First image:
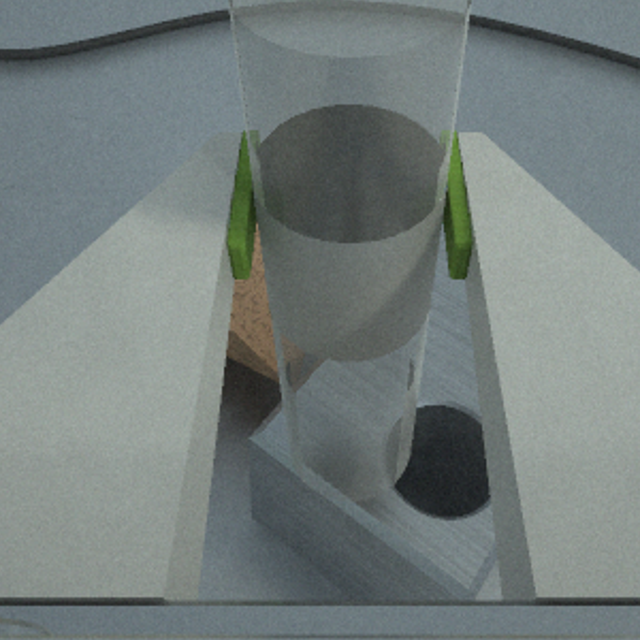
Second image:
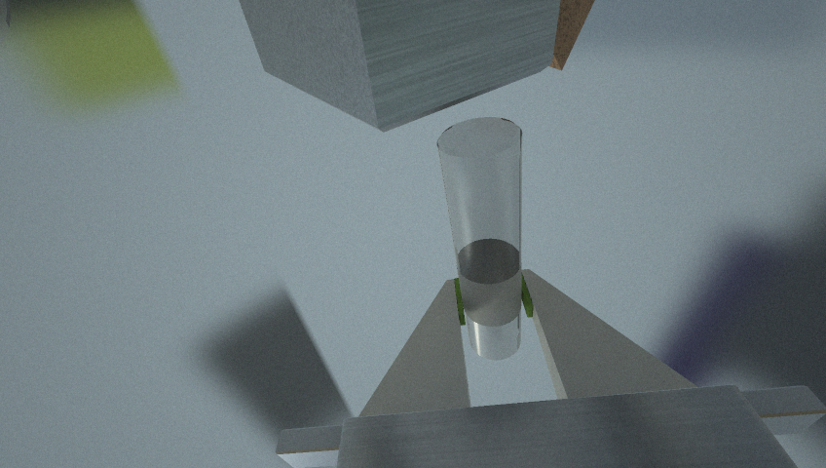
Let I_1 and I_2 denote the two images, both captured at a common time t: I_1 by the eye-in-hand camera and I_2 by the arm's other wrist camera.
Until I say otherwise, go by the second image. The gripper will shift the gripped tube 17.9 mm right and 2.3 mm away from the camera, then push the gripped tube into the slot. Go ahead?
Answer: Not yet. That move goes the wrong way. Swing the gripped tube's tail end 4.7° left, pivoting on its tip. Shift the gripped tube 17.9 mm left and 2.3 mm away from the camera. Then guide it straight in.
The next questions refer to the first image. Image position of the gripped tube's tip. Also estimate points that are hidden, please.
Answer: [349, 442]
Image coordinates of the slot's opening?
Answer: [443, 456]
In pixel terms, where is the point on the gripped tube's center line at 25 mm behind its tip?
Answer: [349, 364]
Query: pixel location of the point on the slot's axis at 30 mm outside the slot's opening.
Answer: [477, 371]
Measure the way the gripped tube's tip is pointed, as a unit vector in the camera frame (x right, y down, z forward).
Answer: [0.00, 0.69, 0.73]
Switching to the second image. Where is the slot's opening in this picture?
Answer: [399, 93]
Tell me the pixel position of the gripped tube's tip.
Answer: [478, 132]
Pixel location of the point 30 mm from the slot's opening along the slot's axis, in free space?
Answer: [413, 200]
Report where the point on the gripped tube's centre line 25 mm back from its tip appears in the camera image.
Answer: [484, 215]
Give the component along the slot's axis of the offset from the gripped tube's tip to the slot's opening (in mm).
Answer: 10.5
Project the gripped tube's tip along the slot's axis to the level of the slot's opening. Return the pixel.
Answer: [478, 87]
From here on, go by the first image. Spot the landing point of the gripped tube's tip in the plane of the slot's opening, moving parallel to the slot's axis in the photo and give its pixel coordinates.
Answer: [344, 468]
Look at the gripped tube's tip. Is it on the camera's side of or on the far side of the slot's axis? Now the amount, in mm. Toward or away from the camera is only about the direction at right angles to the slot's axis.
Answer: 8.4 mm to the camera's side
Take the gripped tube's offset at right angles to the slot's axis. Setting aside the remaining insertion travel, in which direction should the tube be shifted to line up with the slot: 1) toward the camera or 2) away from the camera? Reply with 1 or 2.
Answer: 2
